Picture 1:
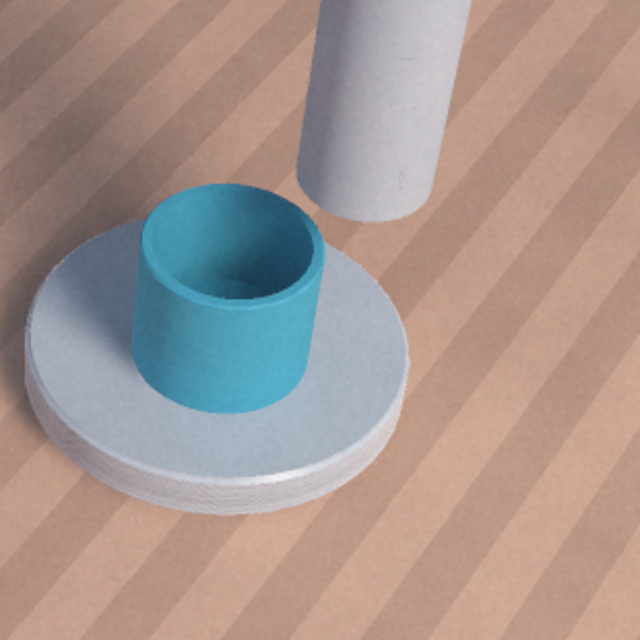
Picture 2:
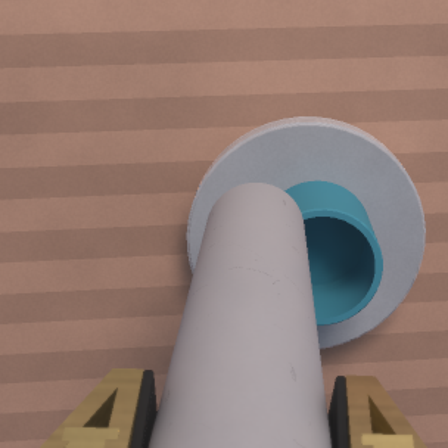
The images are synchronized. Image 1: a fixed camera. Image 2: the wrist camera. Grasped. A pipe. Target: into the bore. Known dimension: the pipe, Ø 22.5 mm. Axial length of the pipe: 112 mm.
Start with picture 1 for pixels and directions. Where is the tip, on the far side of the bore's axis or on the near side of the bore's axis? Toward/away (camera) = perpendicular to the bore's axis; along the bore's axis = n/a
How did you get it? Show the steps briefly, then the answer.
Picture 1: tip at (364, 176), bore at (232, 243)
Picture 2: tip at (255, 229), bore at (321, 268)
Let g be the gap along the axis, d the offset away from picture 1's camera, and s the offset to the right in picture 1
s ≈ 19.7 mm
In picture 1 it looks 13.3 mm out along the axis: 0.75 g + 0.67 d - 0.02 s = 13.3
In picture 2 it looks -13.6 mm across the axis (right is positive): -0.96 d - 0.27 s = -13.6
Solving: g = 10.6 mm, d = 8.6 mm
So: far side
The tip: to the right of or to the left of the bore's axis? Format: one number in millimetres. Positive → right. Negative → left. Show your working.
Tip at (364, 176), bore at (232, 243)
Gap along the axis ≈ 10.8 mm
Pushed straight in, it lands at (355, 225)
Its miss has a component of 118.5 px right
Scale that way ≈ 6.0 px/mm
Offset = 118.5 / 6.0 = 19.8 mm
So: +19.8
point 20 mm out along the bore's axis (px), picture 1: (244, 149)
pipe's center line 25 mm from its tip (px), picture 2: (252, 272)
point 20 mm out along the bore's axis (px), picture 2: (327, 303)
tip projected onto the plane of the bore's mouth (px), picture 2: (256, 214)
